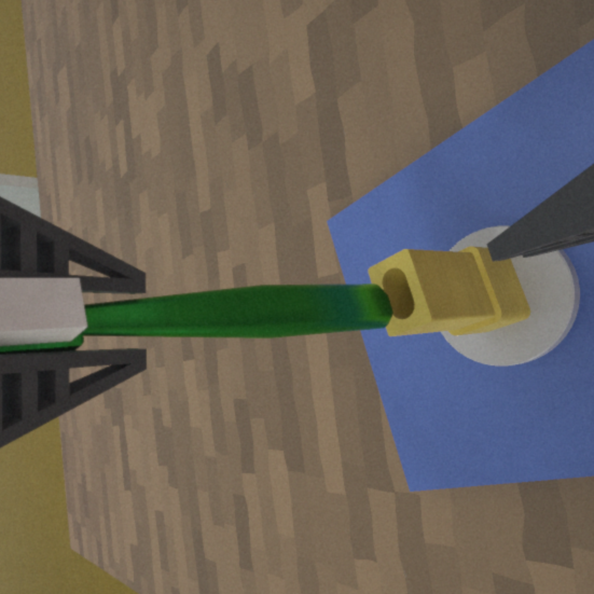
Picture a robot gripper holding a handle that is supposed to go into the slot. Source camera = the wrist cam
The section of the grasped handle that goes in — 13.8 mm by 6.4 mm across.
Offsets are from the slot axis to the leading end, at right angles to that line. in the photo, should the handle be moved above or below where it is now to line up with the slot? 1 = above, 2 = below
1
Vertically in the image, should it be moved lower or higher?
Higher
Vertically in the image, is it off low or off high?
Low
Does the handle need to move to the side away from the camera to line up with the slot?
No
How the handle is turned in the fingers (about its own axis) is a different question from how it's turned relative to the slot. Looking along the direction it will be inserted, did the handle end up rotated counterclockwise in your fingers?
Yes
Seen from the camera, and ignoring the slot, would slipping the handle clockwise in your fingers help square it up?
Yes
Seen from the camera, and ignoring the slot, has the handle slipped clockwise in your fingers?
No
